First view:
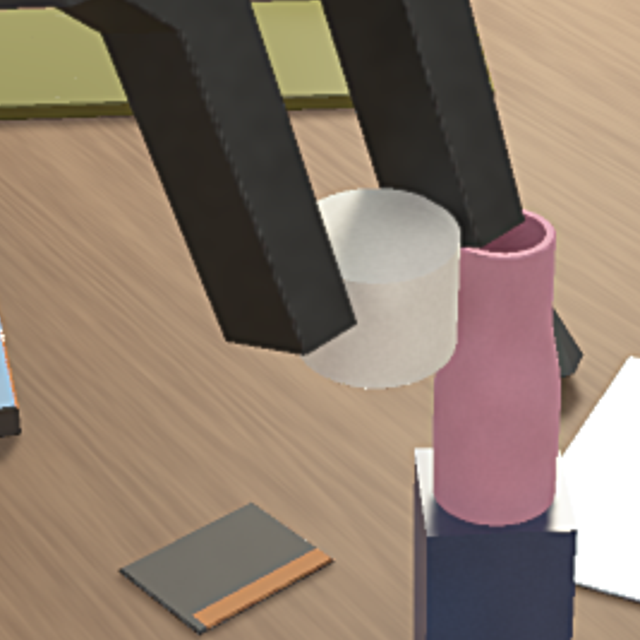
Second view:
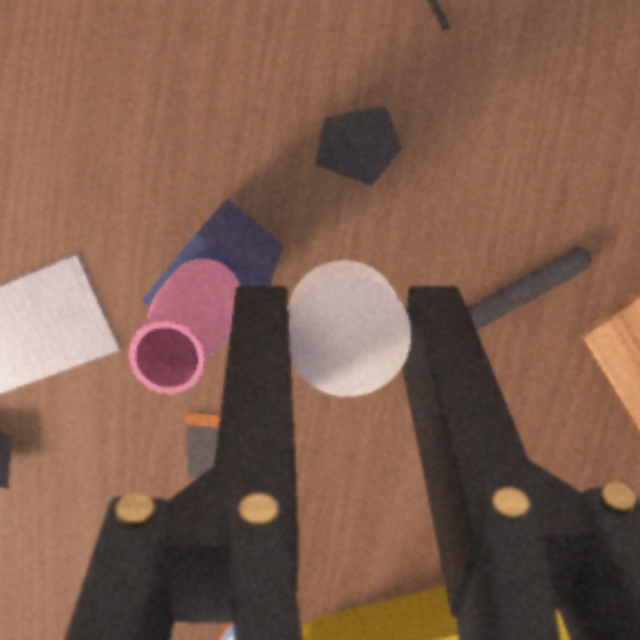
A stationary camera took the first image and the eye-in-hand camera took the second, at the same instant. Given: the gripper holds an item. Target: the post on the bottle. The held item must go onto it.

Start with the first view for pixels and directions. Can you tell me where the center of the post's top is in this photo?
(502, 231)
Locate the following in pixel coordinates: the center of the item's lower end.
(375, 339)
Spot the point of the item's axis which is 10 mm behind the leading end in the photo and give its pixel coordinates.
(376, 277)
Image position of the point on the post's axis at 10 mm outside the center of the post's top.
(504, 169)
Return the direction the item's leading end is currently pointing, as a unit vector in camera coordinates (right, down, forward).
[-0.01, 0.79, 0.61]
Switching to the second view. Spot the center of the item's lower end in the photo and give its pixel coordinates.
(343, 315)
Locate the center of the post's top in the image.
(166, 357)
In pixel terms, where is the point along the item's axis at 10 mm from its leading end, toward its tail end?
(346, 327)
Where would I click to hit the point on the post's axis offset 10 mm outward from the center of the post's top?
(155, 375)
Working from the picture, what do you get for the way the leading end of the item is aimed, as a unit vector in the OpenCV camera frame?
[0.06, -0.22, 0.97]
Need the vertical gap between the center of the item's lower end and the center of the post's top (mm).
1 mm
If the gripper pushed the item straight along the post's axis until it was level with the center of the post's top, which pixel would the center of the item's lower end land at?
(343, 314)
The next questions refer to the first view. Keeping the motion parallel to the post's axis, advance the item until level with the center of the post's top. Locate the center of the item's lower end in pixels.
(375, 346)
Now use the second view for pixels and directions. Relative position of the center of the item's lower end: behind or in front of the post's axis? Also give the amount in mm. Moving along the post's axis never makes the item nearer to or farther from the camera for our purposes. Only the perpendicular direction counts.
in front, 20 mm
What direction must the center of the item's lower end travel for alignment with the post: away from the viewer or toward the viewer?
away
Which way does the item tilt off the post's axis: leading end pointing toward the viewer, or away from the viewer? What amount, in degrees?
away, 5 deg
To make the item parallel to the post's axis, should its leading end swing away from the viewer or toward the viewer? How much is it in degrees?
toward, 5 deg
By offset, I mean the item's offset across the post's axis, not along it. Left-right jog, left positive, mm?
30 mm
